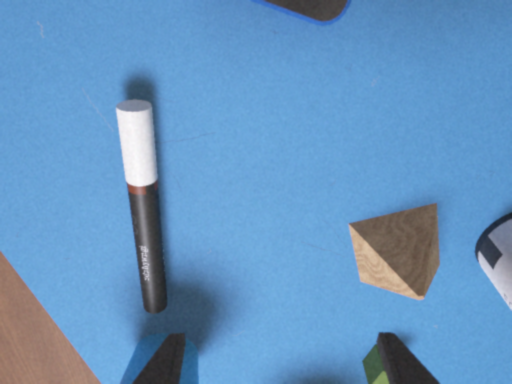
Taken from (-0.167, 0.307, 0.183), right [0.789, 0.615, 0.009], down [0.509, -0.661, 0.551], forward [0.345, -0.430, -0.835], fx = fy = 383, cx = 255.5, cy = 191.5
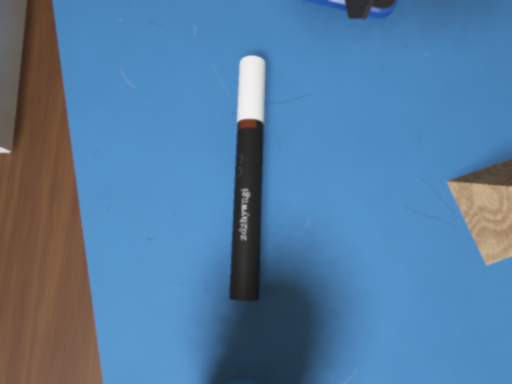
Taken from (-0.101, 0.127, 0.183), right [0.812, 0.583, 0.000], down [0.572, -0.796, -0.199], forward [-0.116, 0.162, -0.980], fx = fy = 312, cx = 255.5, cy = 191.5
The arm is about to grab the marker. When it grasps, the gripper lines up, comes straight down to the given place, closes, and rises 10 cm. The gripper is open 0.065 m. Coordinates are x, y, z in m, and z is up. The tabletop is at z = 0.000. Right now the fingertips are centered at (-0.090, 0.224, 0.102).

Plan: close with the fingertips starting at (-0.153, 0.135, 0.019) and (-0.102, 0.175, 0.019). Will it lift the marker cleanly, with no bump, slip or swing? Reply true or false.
false
